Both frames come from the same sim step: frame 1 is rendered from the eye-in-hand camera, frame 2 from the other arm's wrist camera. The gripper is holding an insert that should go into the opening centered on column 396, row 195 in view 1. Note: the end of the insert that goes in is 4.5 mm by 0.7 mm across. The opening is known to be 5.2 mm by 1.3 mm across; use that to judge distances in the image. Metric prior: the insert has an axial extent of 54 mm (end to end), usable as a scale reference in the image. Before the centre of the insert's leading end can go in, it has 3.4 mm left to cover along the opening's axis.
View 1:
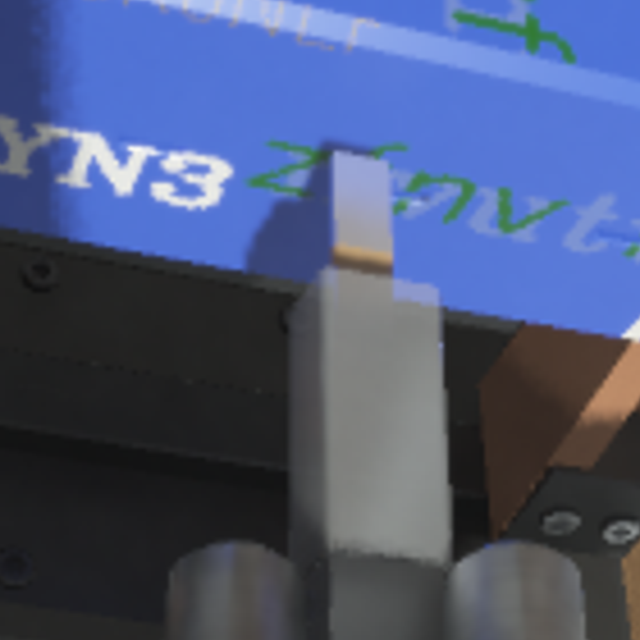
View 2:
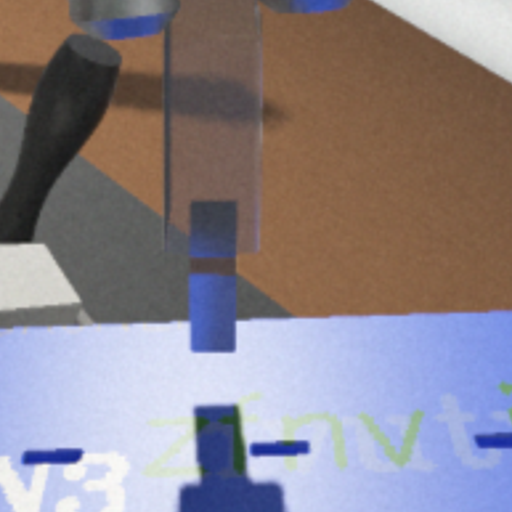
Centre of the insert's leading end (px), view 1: (360, 158)
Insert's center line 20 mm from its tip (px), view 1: (366, 393)
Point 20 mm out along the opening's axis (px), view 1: (395, 416)
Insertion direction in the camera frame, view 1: [0.01, -0.84, 0.54]
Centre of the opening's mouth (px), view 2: (280, 448)
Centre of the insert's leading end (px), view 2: (213, 350)
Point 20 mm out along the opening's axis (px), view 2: (276, 248)
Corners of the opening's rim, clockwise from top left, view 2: (251, 444), (307, 441), (308, 452), (251, 455)
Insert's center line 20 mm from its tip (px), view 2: (214, 160)
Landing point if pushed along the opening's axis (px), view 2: (214, 380)
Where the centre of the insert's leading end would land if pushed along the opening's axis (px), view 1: (360, 121)
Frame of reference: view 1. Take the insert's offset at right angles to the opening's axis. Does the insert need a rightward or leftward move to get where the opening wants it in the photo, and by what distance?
Rightward, 3 mm
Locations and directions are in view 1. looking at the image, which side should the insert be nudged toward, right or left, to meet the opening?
right
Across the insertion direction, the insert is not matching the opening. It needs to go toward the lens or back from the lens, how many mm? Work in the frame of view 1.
Back from the lens, 11 mm.
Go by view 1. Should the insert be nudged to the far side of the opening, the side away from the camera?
Yes
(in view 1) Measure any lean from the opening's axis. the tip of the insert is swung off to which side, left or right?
left
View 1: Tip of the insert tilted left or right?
Left
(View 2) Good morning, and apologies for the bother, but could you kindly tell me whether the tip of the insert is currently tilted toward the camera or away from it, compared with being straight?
Toward
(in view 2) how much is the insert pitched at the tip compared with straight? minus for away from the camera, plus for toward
+2°
